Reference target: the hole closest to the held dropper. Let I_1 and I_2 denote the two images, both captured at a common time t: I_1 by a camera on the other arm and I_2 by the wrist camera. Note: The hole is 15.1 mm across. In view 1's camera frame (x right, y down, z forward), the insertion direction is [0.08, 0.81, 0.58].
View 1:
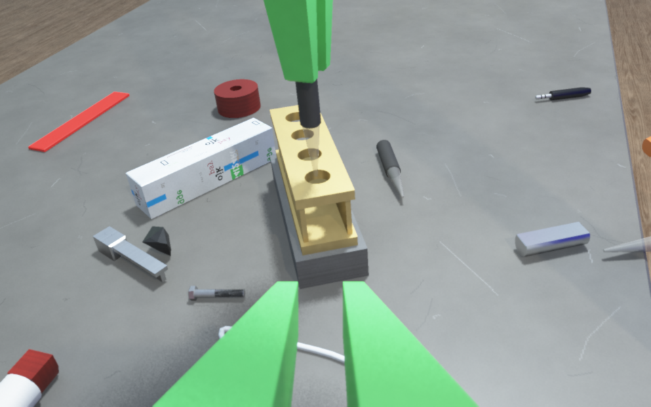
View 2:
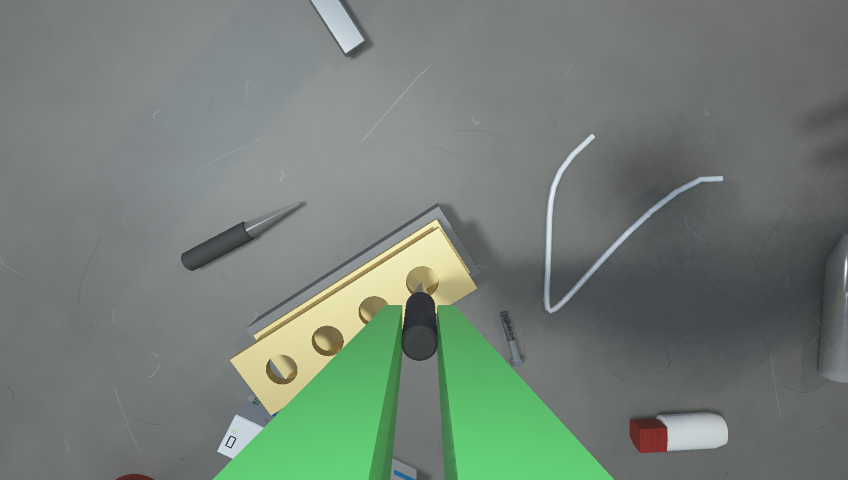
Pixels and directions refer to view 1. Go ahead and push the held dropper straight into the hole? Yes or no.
Yes. It's lined up and straight, so slide it straight in.

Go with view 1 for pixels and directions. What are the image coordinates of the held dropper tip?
(316, 175)

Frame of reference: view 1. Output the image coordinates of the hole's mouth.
(317, 176)

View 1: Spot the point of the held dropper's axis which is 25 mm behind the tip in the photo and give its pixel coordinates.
(312, 137)

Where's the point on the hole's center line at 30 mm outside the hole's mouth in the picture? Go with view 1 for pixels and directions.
(312, 130)

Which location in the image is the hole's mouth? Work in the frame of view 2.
(422, 282)

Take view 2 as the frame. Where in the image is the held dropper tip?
(420, 284)

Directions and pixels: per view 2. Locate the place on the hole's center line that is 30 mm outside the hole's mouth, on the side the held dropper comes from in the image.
(422, 300)

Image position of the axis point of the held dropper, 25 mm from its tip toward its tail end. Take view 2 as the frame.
(420, 299)

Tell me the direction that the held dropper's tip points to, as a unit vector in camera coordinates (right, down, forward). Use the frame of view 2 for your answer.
[0.00, -0.16, 0.99]

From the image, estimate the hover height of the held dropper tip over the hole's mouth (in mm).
0.2

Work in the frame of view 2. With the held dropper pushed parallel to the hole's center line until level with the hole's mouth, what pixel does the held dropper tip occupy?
(420, 284)

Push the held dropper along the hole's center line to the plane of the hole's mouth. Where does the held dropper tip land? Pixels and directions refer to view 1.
(316, 175)
